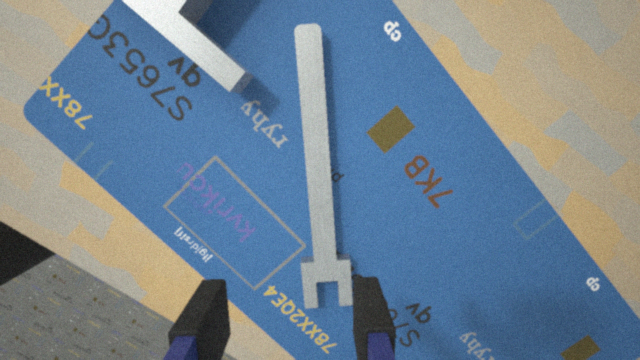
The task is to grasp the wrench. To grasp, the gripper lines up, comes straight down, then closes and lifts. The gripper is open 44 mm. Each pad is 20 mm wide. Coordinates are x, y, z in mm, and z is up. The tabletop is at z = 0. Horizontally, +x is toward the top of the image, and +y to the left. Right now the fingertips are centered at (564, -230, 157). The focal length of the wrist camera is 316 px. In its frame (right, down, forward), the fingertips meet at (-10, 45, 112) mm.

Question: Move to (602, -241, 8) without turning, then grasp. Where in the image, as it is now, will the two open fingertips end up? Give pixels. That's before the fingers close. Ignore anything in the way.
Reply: (291, 146) and (347, 145)

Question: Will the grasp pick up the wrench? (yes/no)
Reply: yes

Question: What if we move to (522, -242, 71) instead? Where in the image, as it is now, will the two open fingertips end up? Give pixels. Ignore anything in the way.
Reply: (288, 280) and (355, 279)
